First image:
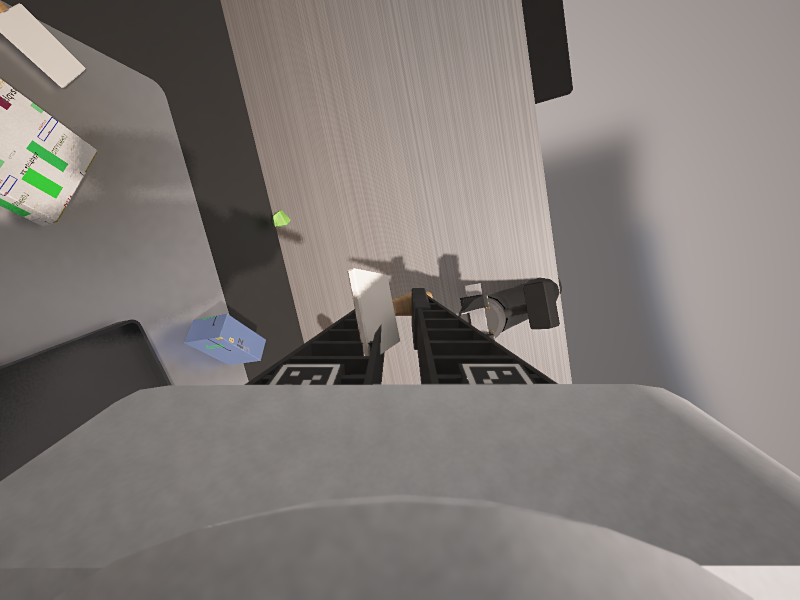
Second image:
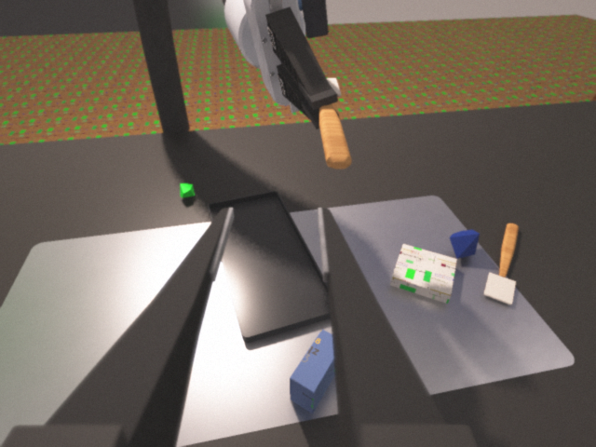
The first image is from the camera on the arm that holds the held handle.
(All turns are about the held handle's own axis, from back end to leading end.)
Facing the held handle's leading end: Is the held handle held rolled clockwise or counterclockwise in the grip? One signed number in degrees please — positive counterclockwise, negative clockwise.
-11

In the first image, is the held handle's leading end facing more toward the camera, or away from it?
away
